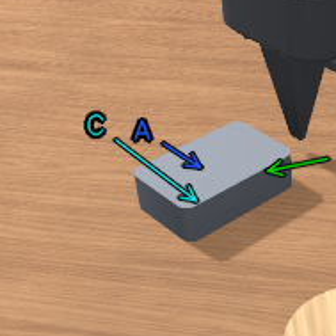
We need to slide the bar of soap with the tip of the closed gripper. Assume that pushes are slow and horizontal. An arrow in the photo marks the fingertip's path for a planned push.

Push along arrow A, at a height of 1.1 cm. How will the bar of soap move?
It slides along with almost no turn.

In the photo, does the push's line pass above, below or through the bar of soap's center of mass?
Through it

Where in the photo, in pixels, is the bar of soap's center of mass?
[215, 178]

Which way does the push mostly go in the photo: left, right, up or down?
right
